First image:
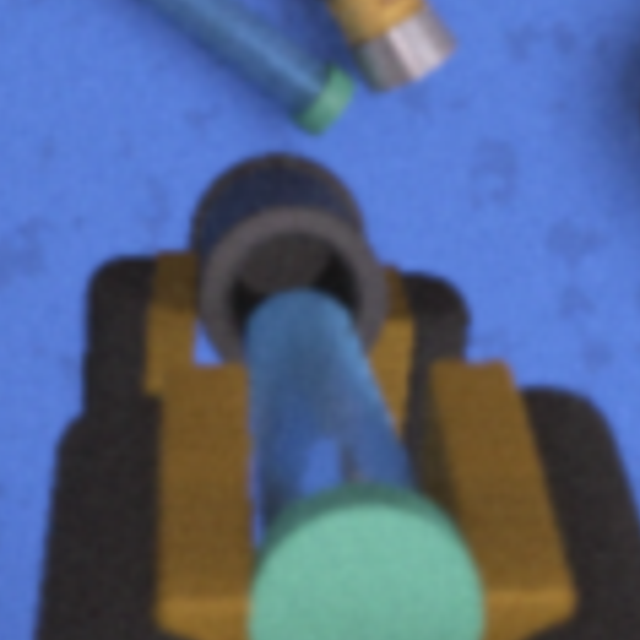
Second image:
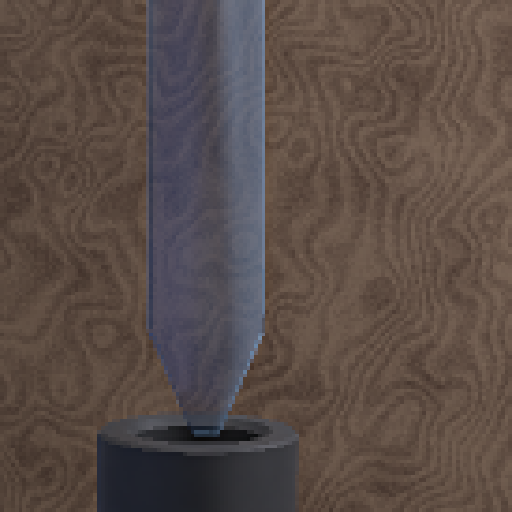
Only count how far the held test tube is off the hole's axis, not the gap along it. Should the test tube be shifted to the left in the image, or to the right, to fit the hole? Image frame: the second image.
It should be shifted to the left.
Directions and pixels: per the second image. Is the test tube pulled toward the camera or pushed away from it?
pulled
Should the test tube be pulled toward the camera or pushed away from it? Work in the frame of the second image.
pushed
